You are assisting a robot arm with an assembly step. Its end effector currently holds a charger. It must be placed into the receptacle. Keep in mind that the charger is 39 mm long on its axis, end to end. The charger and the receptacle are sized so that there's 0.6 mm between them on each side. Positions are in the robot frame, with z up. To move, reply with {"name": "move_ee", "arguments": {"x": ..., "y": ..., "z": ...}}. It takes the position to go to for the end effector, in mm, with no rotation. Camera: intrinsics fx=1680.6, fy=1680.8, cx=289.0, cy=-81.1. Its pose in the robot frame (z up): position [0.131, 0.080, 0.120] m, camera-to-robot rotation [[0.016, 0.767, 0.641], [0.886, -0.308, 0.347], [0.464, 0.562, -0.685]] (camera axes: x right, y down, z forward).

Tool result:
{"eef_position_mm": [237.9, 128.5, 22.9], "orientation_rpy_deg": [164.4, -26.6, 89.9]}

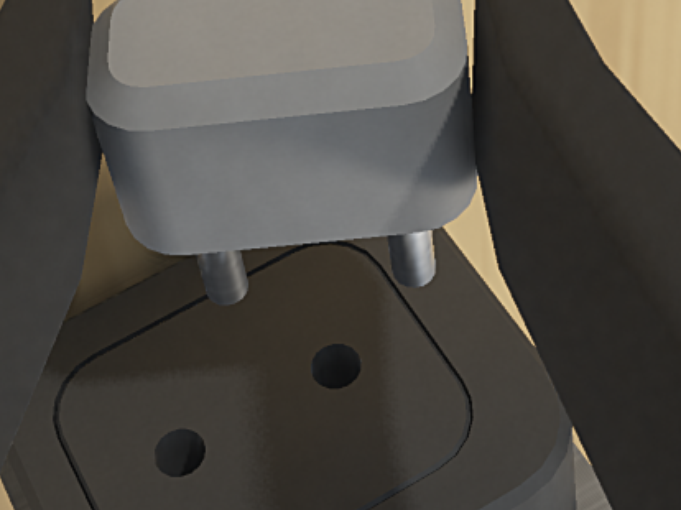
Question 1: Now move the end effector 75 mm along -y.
{"name": "move_ee", "arguments": {"x": 237.9, "y": 53.5, "z": 22.9}}

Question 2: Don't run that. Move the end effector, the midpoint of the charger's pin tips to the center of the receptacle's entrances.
{"name": "move_ee", "arguments": {"x": 256.0, "y": 121.3, "z": 22.2}}
